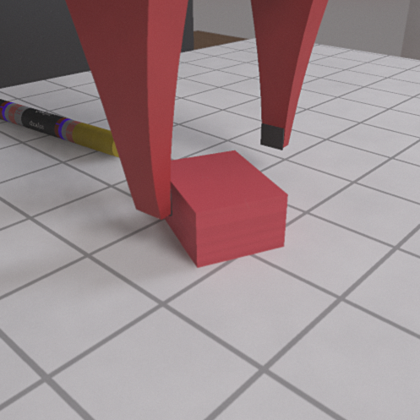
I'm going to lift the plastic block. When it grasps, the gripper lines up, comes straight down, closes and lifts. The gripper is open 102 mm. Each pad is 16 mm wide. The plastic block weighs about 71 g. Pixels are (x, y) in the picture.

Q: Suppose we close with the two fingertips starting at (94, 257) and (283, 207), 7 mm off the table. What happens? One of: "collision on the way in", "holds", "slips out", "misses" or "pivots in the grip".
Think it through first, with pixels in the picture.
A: Way in: clear.
The fingers overlap it by 22 mm from their tips.
Width at the pads: 46 mm
Once gripped, the pads press on it head-on.
Weight: about 71 g
Center of mass: (218, 203), 7 mm horizontally from the middle of where it's gripped
The pads can hold that.
Answer: holds
